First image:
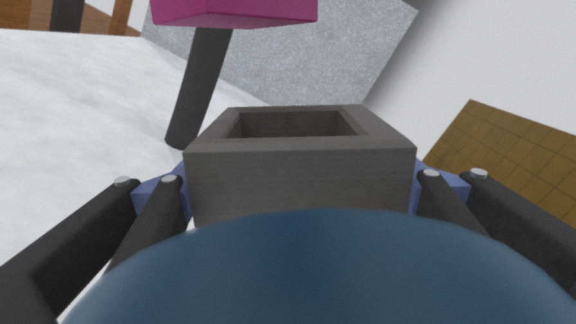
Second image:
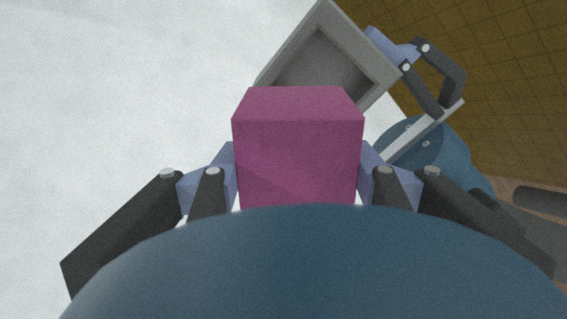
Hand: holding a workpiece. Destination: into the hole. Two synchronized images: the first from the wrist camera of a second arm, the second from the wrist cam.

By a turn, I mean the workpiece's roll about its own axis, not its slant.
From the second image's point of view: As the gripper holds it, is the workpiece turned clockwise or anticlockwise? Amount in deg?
0°
